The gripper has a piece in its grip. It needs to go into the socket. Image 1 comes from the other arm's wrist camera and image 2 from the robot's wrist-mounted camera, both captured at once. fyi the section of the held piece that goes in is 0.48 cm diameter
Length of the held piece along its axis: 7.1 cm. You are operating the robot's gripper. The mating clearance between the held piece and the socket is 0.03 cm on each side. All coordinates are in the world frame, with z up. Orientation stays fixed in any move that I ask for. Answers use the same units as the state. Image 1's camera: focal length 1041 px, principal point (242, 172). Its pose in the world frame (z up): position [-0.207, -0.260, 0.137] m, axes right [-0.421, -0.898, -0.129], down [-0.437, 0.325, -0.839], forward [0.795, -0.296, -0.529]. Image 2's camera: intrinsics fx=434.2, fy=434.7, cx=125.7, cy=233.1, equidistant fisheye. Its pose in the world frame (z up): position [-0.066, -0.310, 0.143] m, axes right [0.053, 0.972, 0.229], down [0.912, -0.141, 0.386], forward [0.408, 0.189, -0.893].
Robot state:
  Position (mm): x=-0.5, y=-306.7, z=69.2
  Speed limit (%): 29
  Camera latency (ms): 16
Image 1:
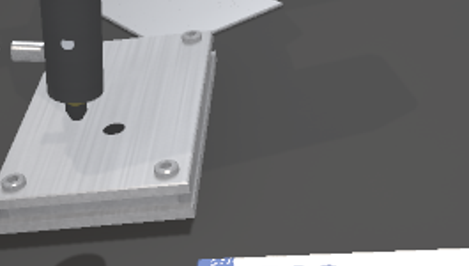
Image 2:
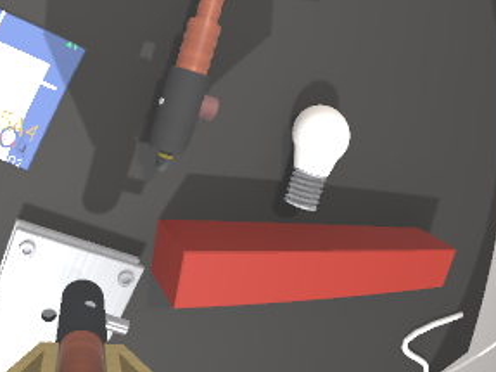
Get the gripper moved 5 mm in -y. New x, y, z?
x=-0.5, y=-311.7, z=69.2
